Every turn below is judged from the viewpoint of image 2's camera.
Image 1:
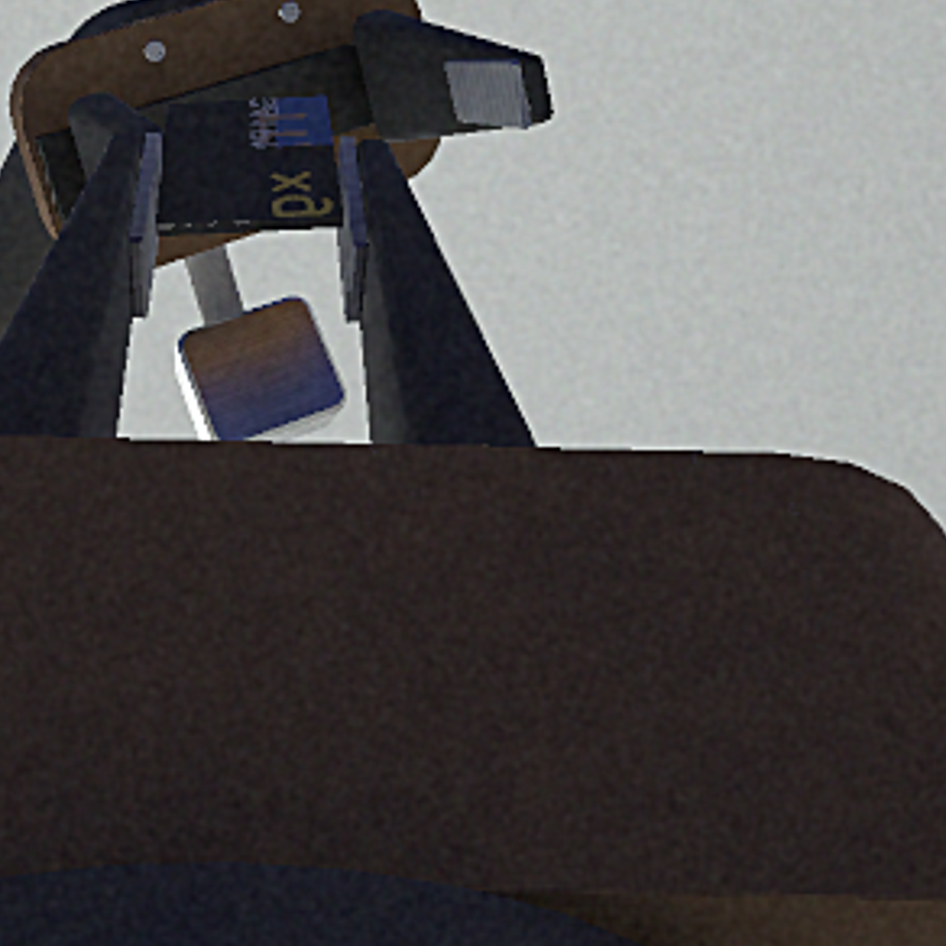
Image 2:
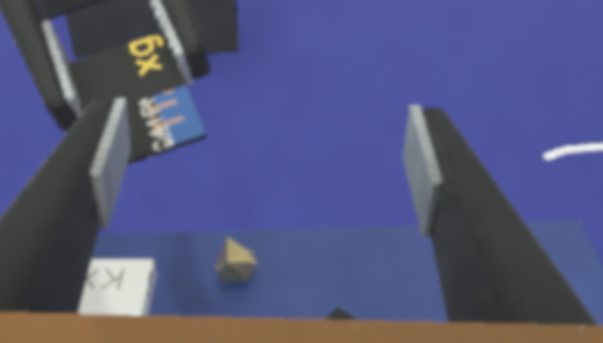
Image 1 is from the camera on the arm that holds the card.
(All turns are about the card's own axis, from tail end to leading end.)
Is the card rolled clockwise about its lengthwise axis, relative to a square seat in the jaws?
Yes
